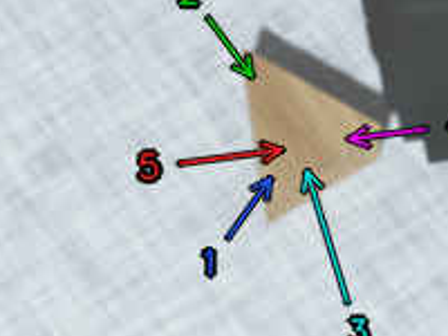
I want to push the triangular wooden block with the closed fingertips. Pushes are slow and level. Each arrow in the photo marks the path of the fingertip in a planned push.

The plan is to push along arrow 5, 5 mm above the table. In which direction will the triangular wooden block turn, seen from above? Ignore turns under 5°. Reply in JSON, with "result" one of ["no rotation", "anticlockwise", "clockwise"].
{"result": "no rotation"}
